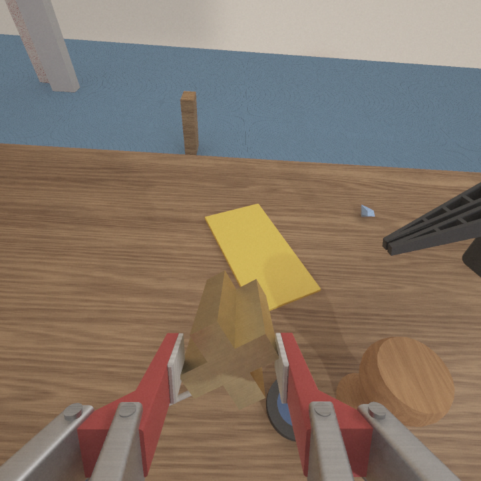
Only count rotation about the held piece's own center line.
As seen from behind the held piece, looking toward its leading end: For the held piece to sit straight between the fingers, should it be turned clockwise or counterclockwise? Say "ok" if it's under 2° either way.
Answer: clockwise
